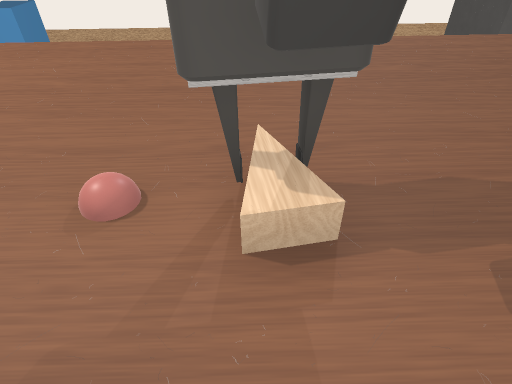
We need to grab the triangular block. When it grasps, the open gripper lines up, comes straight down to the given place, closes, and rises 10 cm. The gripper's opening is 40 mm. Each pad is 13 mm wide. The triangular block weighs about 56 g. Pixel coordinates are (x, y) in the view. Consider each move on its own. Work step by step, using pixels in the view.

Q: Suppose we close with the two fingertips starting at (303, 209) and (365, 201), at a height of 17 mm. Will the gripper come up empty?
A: Way in: a finger hits the triangular block at (307, 199).
Answer: Yes

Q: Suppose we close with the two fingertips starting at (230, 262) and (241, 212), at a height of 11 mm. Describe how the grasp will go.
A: Way in: a finger hits the triangular block at (245, 188).
Answer: A finger hits the triangular block on the way in.

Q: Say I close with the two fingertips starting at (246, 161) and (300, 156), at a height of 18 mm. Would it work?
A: Way in: clear.
The fingers overlap it by 12 mm from their tips.
Width at the pads: 22 mm
Once gripped, the pads press on it about 15° from head-on.
Weight: about 56 g
Center of mass: (278, 192), 35 mm horizontally from the middle of where it's gripped
The pads can hold that.
Answer: Yes.
